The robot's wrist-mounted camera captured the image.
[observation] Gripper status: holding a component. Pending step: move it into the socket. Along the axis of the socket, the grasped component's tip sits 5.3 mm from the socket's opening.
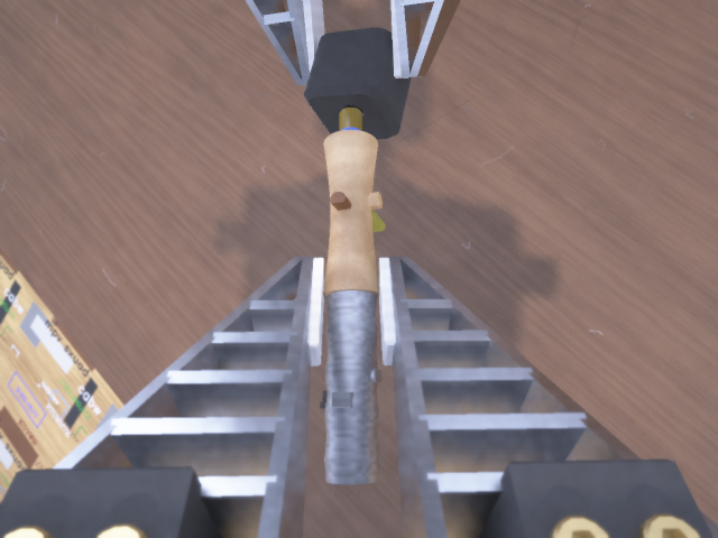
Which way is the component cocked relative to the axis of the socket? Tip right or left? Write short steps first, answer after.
Tip at (350, 114)
50 mm back along its center line: (351, 358)
If it were straight, that would be at (289, 352)
The difference has a component of 61.4 px right
At about 5.63 px/mm, that's 61.4 / 5.63 = 10.9 mm
Its rear end leans asin(10.9 / 50) = 13° that way, so its tip points left
Answer: Left
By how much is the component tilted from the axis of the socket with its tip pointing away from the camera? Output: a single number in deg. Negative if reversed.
2
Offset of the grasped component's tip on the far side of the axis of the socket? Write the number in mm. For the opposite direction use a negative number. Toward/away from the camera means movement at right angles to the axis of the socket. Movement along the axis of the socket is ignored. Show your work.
Tip at (350, 114), socket at (352, 112)
Gap along the axis ≈ 5.3 mm
Pushed straight in, it lands at (356, 92)
Its miss has a component of 20.3 px closer to the camera
Scale that way ≈ 2.74 px/mm
Offset = 20.3 / 2.74 = 7.4 mm
Answer: -7.4
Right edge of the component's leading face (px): (362, 115)
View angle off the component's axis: 56 degrees
